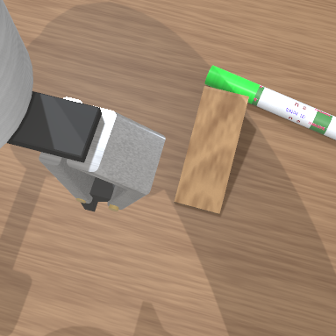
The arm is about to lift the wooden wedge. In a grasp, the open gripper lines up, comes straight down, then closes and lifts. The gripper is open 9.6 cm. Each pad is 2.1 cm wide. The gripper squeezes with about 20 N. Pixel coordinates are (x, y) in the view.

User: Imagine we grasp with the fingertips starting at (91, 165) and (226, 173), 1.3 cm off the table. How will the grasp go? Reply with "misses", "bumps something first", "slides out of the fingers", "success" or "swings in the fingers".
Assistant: bumps something first
